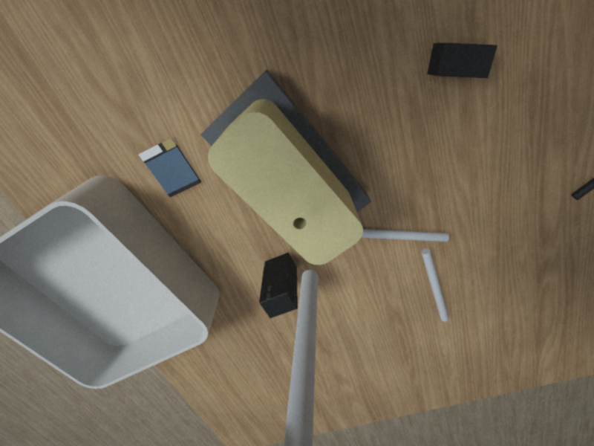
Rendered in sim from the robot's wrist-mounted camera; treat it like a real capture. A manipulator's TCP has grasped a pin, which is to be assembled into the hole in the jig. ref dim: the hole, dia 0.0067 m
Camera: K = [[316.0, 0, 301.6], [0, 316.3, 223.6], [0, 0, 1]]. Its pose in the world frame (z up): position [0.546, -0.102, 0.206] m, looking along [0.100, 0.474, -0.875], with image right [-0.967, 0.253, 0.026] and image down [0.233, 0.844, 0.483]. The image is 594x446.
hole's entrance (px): (300, 223)
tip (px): (310, 276)
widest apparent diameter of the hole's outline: 13 px
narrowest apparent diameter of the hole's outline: 12 px
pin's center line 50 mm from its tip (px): (301, 398)
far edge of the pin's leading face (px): (310, 283)
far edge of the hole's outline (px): (300, 229)
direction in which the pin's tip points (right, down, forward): [0.06, -0.45, 0.89]
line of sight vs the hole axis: 29°
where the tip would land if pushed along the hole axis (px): (306, 223)
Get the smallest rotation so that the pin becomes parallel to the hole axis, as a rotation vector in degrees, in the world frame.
[-3, -4, 0]
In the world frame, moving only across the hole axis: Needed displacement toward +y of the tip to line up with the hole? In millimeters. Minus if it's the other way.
-1
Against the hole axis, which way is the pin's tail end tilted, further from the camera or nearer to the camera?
nearer
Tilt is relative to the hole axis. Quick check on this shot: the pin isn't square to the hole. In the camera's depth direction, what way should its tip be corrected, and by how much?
Toward the camera, 2°
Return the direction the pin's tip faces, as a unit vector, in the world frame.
[-0.08, 0.06, -1.00]
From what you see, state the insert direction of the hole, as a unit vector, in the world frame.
[0.00, 0.00, -1.00]
